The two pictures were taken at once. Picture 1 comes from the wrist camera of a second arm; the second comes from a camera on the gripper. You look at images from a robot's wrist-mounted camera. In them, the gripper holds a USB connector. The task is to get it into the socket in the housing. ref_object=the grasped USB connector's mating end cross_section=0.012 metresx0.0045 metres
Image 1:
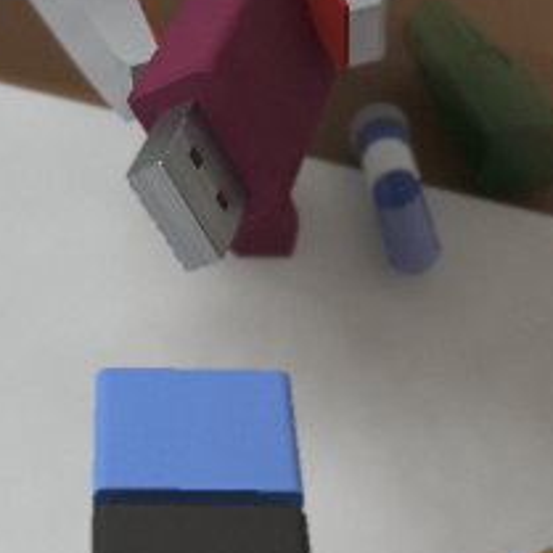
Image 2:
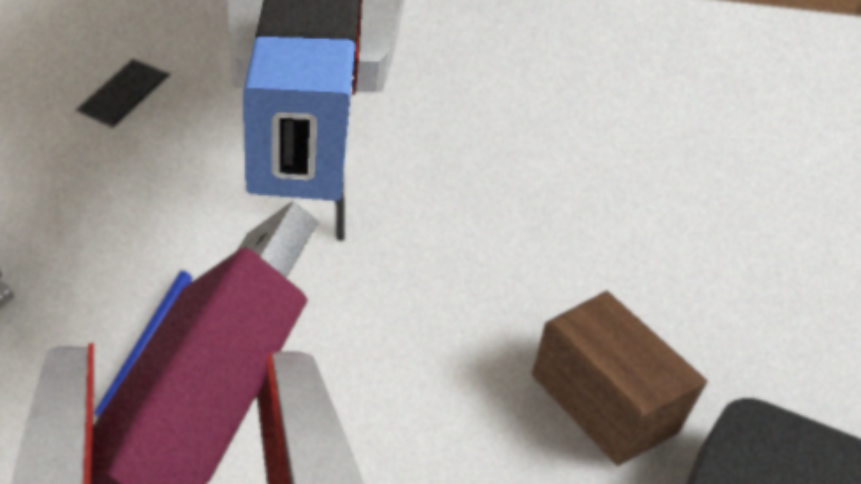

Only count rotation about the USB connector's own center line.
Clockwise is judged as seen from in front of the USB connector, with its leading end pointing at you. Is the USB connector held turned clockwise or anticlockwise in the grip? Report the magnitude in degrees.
Anticlockwise, 24°
